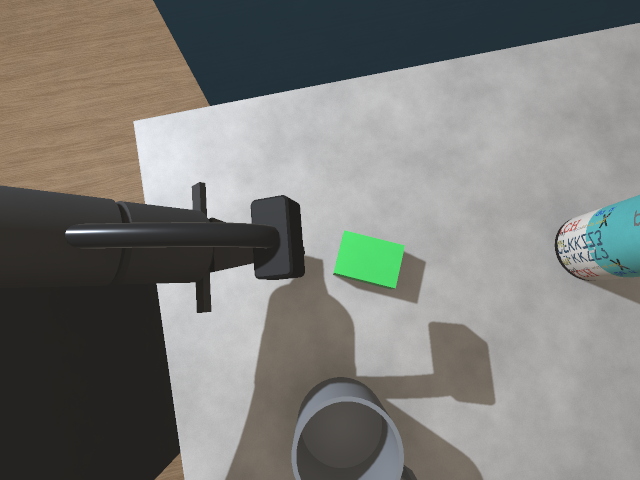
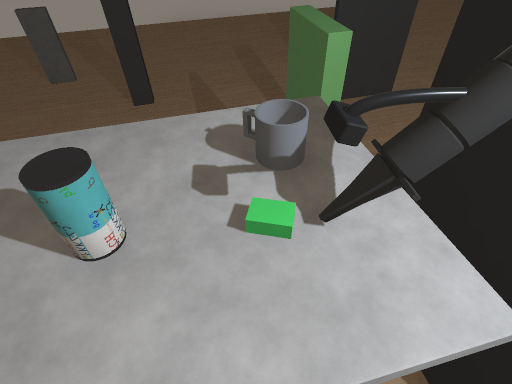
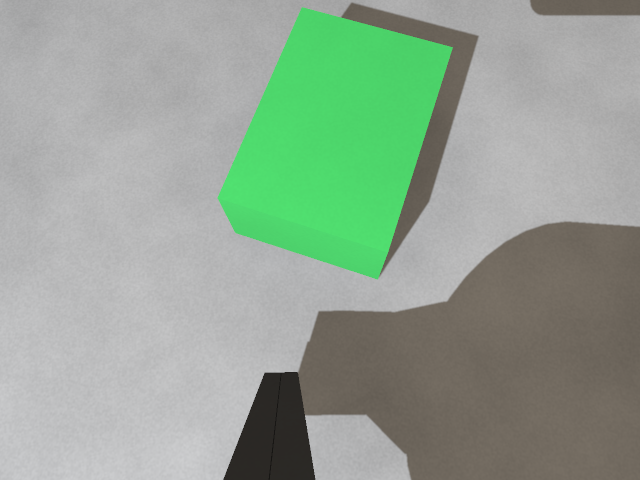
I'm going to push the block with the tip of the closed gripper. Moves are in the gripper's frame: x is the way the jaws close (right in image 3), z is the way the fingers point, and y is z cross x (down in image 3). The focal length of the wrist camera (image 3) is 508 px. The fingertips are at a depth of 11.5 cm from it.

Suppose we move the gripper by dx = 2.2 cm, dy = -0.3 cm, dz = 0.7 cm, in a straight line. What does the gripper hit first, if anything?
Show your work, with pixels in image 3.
Path of the gripper's tip: (283, 389) to (376, 356)
Height above the table: 1.4 cm to 1.1 cm
Nothing is in the way.
Answer: Nothing

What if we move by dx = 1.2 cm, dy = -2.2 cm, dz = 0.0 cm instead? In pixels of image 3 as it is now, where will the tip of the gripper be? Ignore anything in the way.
(337, 308)

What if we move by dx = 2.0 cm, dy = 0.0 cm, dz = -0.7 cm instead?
(373, 411)
